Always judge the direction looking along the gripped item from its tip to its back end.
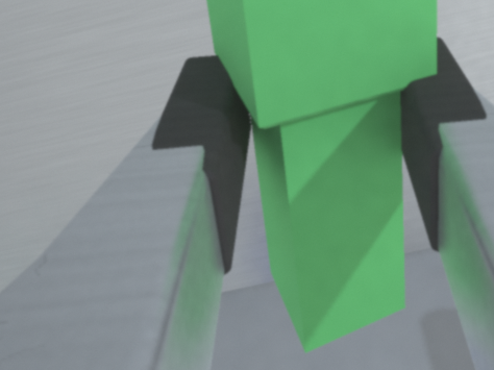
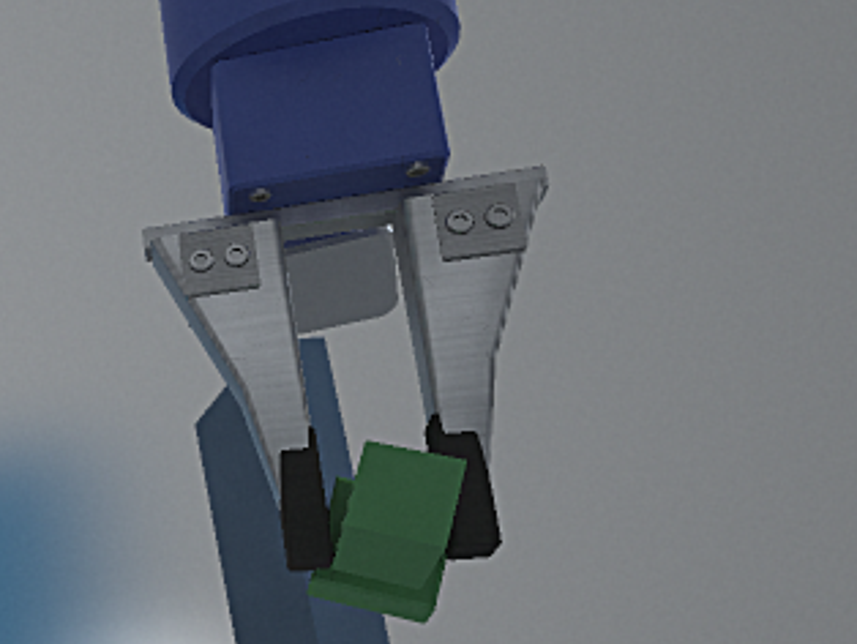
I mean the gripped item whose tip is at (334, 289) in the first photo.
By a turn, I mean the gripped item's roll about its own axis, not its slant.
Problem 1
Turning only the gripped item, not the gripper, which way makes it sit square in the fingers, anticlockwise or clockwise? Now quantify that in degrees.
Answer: 20.0 deg anticlockwise
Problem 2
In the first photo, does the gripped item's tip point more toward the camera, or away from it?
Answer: away
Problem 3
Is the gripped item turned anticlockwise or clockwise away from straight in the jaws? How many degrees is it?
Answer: 20.0 deg clockwise
